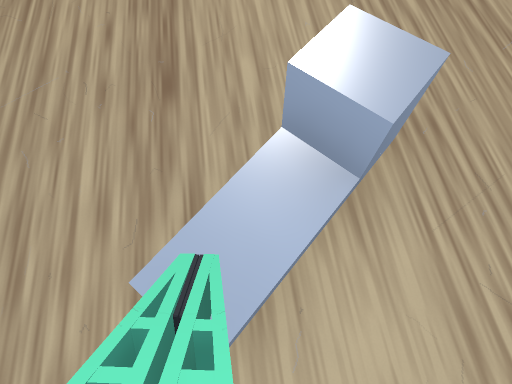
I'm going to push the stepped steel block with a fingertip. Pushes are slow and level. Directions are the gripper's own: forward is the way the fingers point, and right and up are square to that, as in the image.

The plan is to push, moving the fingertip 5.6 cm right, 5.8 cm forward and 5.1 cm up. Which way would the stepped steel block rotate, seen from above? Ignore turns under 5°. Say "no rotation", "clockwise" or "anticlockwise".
no rotation
